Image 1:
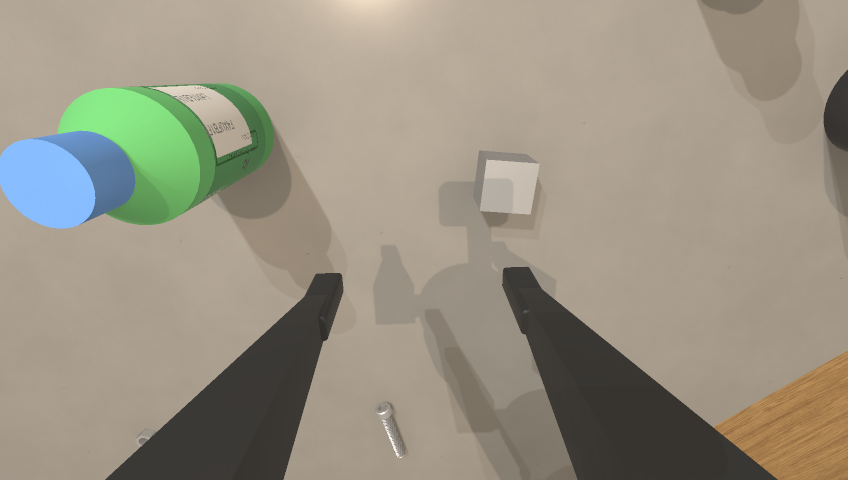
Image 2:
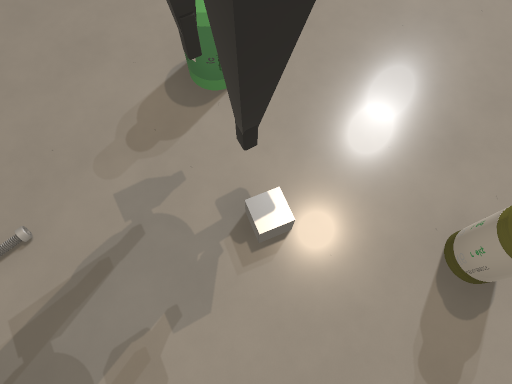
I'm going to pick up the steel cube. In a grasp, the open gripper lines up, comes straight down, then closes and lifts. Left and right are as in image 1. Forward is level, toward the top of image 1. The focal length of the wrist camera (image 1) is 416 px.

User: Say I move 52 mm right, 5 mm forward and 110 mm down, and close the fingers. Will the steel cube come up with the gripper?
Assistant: Yes

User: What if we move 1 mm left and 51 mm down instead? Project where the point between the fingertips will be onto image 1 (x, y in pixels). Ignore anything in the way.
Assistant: (418, 232)

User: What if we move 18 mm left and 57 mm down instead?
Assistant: (385, 227)
